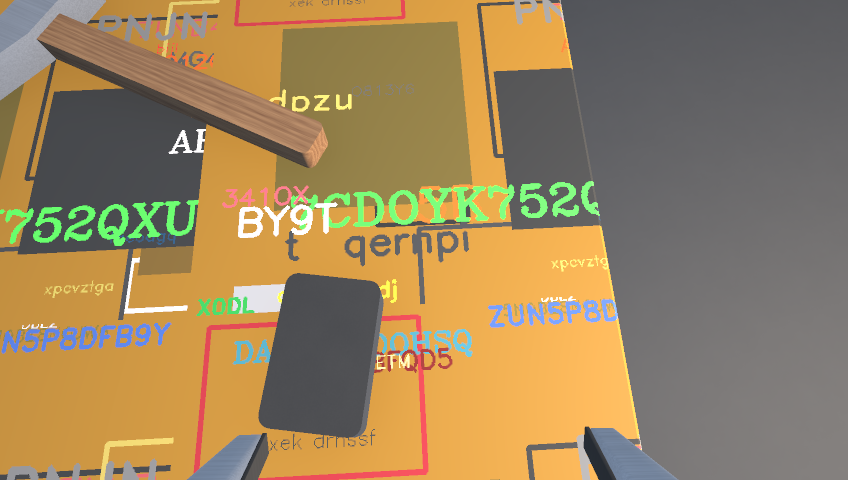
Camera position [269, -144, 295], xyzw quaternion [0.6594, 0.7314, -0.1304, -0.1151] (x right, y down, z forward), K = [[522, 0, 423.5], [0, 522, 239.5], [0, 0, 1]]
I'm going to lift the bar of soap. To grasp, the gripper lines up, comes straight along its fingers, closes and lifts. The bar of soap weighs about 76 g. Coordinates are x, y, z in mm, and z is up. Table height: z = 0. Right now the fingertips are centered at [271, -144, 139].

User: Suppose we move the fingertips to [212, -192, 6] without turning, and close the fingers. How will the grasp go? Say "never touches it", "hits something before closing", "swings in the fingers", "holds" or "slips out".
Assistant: holds
